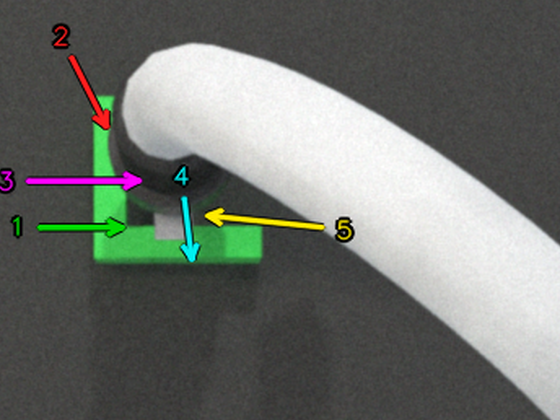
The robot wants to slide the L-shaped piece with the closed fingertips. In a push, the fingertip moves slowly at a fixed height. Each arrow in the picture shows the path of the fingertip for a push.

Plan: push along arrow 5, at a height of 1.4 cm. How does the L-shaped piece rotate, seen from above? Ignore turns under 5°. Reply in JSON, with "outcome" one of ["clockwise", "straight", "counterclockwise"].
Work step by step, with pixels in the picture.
The push goes from (322, 227) to (207, 215).
In the picture, it goes mostly left.
The center of mass is at (148, 210).
The push's line passes through the center of mass.
Pushing left, through the center of mass, slides it with almost no turn.
Answer: {"outcome": "straight"}
